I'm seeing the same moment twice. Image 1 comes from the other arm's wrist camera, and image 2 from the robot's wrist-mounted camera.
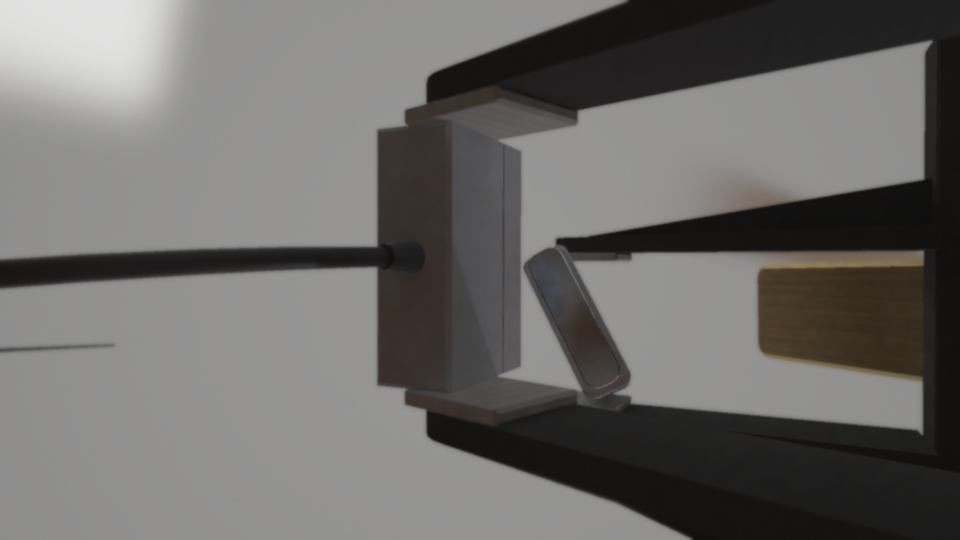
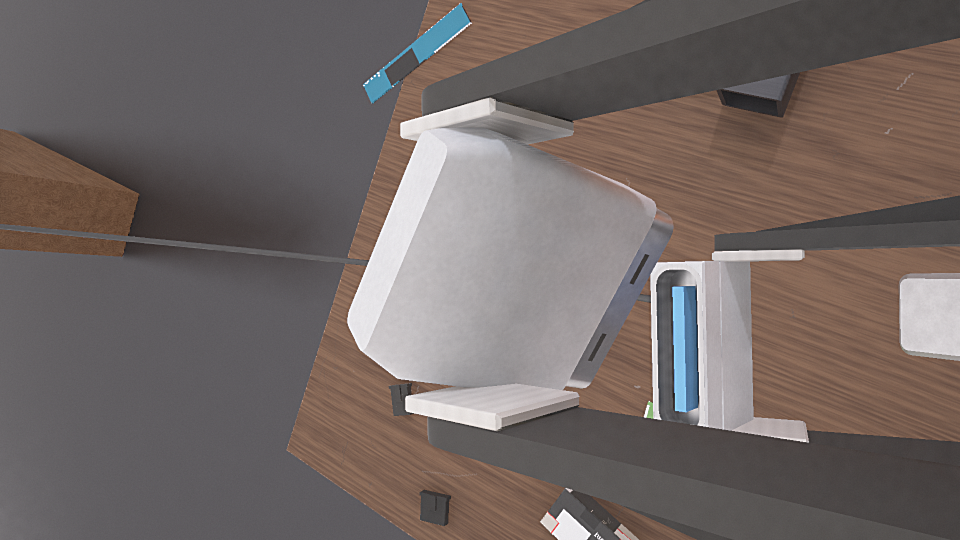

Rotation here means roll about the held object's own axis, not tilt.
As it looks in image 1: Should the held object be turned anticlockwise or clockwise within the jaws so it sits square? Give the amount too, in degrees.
28 degrees clockwise

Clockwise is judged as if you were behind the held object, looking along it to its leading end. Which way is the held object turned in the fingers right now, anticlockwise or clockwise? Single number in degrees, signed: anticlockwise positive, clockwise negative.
-28
